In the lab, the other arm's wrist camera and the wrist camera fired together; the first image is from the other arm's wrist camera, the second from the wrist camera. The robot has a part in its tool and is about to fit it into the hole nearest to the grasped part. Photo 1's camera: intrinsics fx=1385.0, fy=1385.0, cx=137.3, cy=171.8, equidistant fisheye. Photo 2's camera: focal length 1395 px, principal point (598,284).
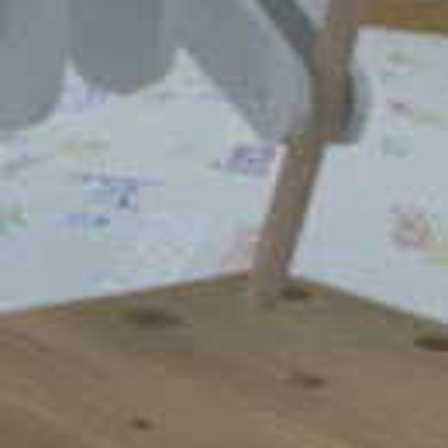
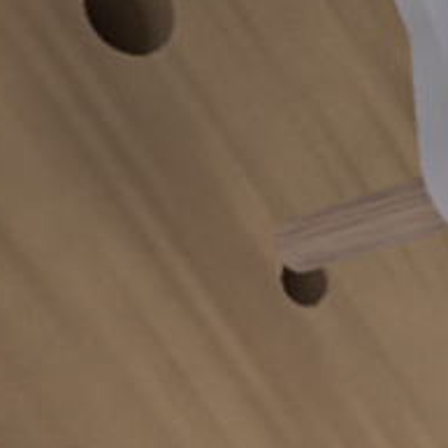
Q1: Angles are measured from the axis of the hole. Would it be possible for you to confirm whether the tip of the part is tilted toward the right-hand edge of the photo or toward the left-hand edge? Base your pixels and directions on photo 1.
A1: It is tilted toward the left-hand edge.

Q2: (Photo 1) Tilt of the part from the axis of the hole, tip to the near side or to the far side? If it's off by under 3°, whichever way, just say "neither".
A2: near side
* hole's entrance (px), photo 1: (307,380)
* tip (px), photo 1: (259,304)
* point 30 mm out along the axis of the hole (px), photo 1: (332,179)
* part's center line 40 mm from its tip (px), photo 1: (338,35)
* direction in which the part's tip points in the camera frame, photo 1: [-0.27, 0.96, 0.11]
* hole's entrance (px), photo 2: (305,279)
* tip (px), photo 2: (294,245)
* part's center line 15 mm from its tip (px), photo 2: (405,212)
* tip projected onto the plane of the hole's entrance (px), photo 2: (238,262)
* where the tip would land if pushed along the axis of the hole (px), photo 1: (251,375)
